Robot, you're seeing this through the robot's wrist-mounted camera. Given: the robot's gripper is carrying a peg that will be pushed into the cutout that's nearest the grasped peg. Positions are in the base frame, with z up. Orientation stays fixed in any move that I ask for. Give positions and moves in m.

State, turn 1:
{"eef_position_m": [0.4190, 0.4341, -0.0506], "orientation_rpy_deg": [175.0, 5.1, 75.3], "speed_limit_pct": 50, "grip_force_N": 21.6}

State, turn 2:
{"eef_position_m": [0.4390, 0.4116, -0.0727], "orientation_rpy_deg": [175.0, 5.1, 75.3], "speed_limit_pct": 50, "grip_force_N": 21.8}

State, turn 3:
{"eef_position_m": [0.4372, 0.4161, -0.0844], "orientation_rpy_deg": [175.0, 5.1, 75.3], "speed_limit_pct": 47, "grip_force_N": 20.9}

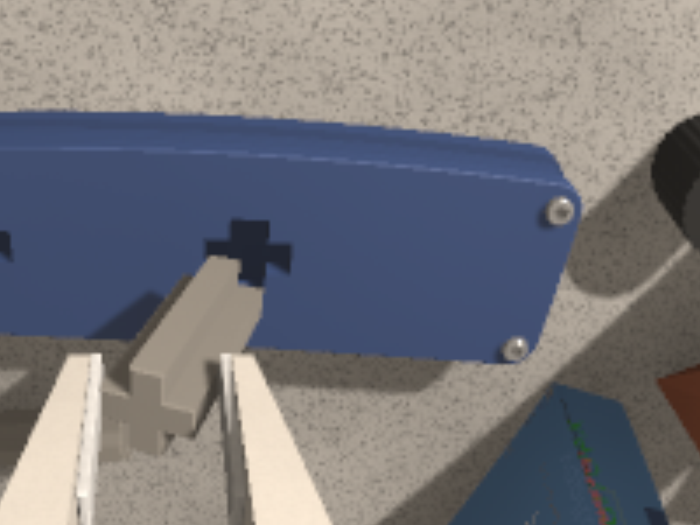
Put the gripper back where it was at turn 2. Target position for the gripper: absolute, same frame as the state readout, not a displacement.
[0.4390, 0.4116, -0.0727]
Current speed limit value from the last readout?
47%
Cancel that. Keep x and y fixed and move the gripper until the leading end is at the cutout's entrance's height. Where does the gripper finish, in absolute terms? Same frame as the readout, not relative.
[0.4372, 0.4161, -0.0972]
